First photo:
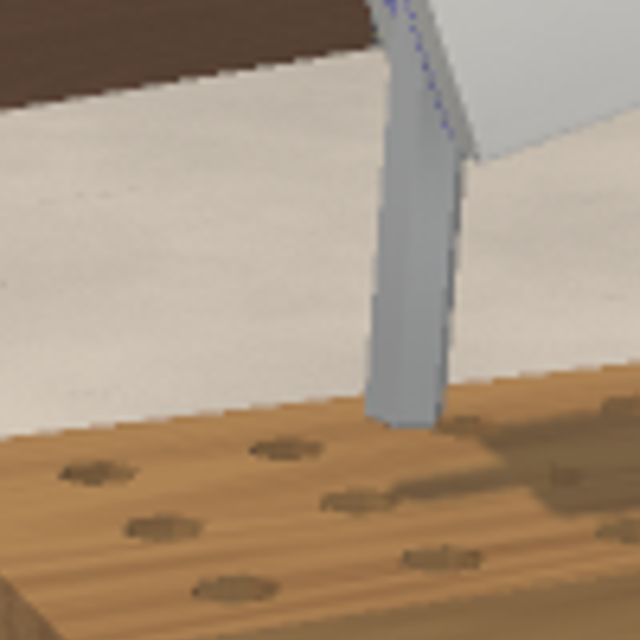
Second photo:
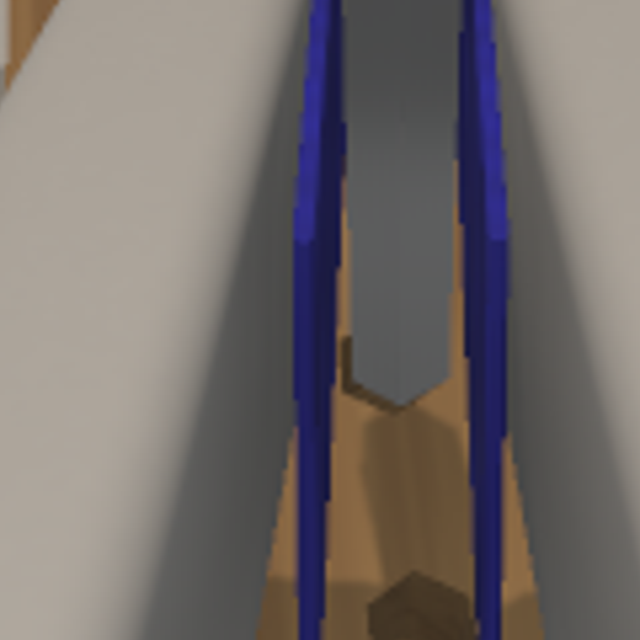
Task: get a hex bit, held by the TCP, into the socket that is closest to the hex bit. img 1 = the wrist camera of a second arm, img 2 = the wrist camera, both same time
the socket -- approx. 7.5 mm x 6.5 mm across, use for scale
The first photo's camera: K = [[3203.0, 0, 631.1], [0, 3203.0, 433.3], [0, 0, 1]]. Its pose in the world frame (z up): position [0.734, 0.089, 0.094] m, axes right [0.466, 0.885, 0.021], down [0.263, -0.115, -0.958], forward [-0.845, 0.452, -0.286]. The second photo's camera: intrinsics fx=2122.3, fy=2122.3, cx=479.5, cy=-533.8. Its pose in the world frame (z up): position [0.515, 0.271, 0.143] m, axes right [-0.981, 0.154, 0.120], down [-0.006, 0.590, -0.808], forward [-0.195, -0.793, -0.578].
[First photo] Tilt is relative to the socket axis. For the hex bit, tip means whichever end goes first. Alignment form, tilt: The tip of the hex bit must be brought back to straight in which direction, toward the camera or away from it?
The tip must be brought back 4.6° toward the camera.

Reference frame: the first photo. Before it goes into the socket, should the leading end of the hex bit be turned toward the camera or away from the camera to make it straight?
toward

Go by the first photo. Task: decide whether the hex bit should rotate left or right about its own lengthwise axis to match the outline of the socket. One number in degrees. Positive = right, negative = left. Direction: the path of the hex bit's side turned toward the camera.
+7.2

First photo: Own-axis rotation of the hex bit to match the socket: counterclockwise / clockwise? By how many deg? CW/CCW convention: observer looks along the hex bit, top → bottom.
counterclockwise, 7.2 deg

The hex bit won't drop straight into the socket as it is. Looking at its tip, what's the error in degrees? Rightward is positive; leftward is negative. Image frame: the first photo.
-4.2°

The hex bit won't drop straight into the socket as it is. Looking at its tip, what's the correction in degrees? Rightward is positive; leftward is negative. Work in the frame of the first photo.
+4.2°

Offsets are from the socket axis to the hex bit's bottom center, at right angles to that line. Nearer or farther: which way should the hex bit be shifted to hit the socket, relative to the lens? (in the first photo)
Nearer

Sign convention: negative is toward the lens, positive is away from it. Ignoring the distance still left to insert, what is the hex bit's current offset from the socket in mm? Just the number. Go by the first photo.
1.2

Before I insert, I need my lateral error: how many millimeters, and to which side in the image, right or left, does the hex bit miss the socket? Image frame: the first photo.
3.7 mm, right

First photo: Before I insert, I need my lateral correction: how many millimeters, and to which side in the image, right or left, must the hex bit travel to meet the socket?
3.7 mm, left

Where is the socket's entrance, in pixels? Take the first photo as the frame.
(361, 501)

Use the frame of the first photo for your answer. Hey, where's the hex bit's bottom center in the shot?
(403, 416)

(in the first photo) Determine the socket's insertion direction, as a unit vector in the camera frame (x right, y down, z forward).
[-0.02, 0.96, 0.29]

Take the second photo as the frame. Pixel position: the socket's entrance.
(387, 363)

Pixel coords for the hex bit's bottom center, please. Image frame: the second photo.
(400, 356)

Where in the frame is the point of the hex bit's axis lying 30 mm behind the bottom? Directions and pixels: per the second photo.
(401, 74)

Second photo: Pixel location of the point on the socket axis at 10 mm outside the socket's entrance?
(402, 277)

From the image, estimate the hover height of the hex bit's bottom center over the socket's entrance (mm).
7.2 mm

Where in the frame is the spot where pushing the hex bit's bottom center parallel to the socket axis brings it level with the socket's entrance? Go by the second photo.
(390, 417)

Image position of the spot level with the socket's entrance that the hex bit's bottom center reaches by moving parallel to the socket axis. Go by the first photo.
(403, 497)

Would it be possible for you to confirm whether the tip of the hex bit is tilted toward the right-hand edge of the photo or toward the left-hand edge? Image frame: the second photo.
It is tilted toward the right-hand edge.

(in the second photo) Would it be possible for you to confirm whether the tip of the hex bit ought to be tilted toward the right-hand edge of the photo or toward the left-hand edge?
It ought to be tilted toward the left-hand edge.
